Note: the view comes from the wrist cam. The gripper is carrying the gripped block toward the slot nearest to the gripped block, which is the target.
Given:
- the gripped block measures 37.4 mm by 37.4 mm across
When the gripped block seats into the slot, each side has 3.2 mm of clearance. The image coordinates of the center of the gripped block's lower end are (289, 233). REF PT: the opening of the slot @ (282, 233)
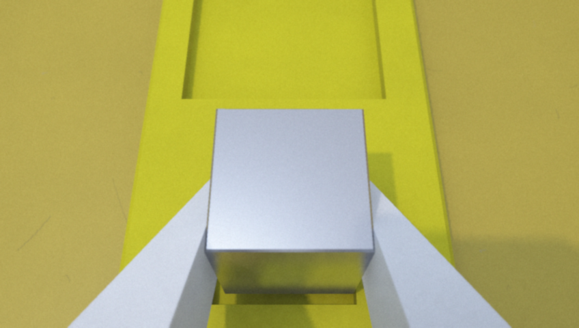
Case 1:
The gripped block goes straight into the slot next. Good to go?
Yes. It's lined up and straight, so push it straight in.
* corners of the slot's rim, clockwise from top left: (218, 171), (348, 171), (356, 304), (208, 304)
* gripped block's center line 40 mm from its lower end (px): (289, 177)
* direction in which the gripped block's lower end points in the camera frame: [0.00, 0.46, 0.89]
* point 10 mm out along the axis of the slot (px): (282, 222)
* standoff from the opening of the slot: 2 mm
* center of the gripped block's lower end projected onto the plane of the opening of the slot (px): (289, 235)
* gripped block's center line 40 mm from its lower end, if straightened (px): (289, 177)
